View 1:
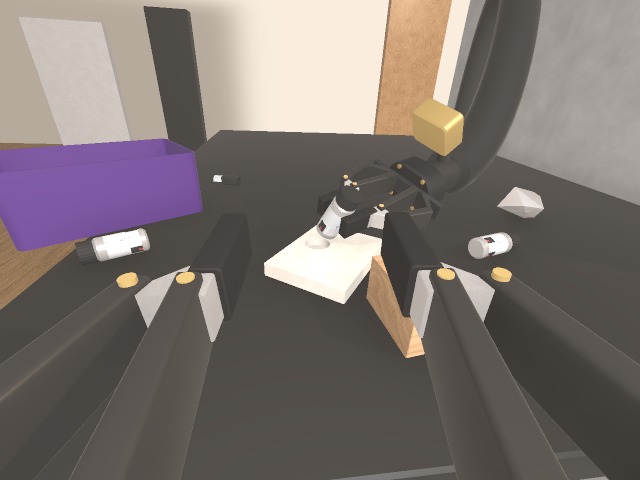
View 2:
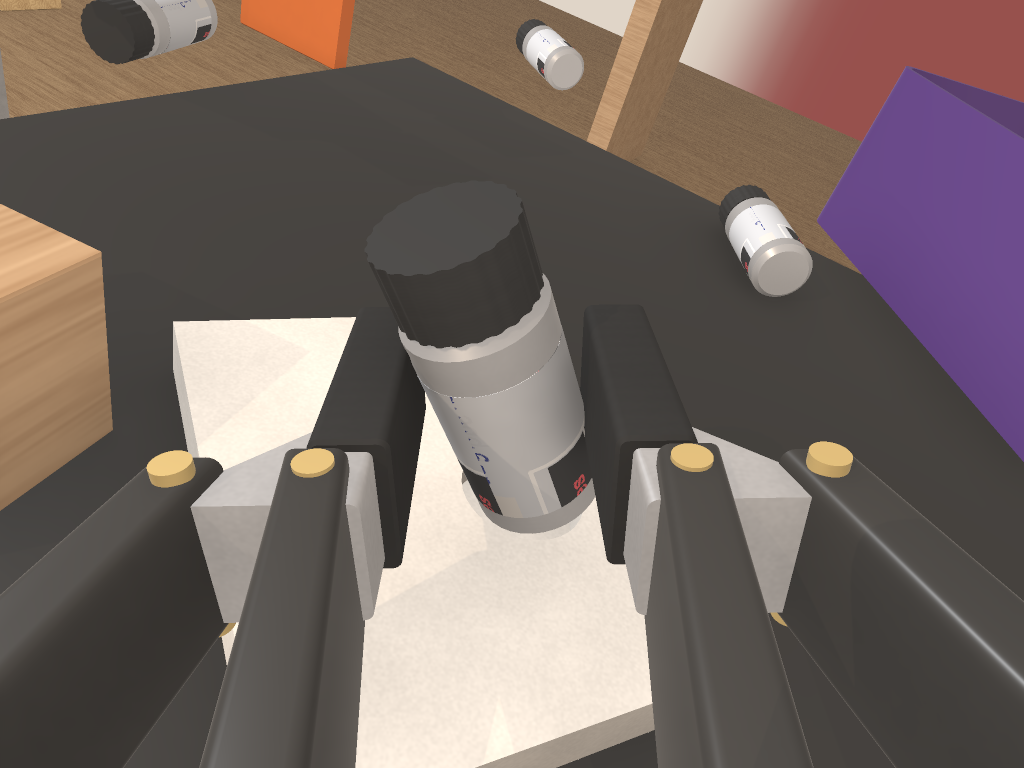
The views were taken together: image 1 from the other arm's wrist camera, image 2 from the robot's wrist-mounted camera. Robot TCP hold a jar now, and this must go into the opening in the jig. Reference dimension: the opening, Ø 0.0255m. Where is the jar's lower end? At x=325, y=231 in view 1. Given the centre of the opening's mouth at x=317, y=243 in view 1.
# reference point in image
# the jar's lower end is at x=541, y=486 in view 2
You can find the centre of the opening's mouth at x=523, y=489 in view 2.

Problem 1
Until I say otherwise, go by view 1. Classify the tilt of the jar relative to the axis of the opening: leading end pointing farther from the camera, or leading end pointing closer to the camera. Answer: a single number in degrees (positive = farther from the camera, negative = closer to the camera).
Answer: +22
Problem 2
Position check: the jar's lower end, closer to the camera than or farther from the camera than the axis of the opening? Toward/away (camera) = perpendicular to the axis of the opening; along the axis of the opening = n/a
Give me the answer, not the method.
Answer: Farther
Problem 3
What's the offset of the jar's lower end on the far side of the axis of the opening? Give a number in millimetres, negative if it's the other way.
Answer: +6.0
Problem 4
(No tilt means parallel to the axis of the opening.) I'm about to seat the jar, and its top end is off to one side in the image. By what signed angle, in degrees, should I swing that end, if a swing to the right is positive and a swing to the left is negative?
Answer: -22°
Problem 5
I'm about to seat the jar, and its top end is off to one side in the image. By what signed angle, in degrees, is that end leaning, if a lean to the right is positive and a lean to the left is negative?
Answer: 22°
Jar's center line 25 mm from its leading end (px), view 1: x=336, y=216
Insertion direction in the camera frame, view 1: [-0.04, 0.88, 0.47]
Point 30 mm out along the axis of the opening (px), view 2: x=571, y=375
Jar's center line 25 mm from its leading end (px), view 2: x=505, y=390
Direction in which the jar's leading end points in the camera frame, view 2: [0.25, 0.70, 0.67]
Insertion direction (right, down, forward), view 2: [-0.28, 0.76, 0.59]
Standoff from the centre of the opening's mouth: 11.3 mm
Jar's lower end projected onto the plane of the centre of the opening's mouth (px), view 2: x=523, y=526
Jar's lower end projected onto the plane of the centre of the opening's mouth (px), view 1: x=325, y=241
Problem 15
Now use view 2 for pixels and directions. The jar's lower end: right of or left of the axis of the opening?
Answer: Right
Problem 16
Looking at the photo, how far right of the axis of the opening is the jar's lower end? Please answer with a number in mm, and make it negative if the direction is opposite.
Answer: +2.9
